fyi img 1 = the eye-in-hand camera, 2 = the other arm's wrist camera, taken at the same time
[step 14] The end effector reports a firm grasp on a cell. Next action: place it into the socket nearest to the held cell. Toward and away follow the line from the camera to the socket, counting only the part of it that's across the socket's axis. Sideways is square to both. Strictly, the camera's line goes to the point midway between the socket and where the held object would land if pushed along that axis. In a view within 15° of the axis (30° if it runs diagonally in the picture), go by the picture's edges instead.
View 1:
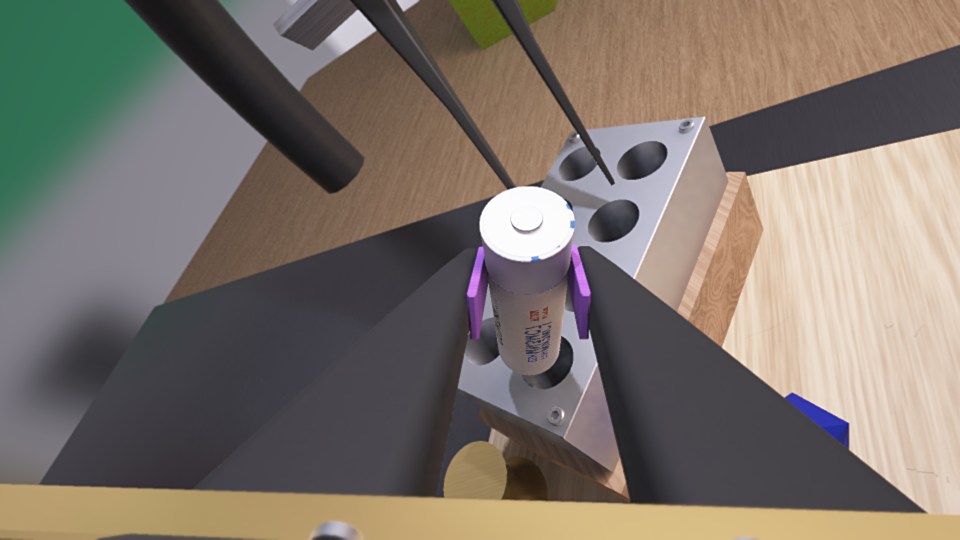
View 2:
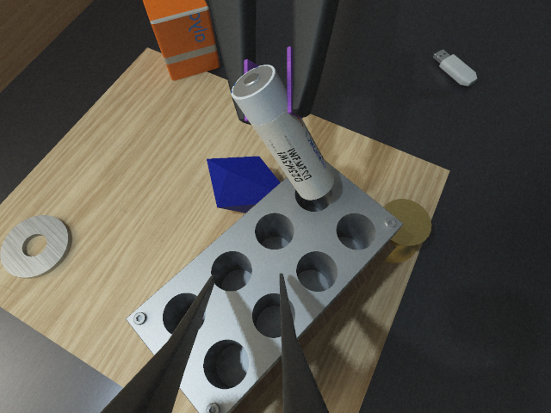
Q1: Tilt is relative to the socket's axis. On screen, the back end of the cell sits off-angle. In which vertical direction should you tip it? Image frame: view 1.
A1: Down

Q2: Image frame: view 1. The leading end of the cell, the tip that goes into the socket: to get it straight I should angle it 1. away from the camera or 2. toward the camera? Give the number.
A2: 2

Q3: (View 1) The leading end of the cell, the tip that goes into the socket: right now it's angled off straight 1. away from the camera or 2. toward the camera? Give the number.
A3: 1
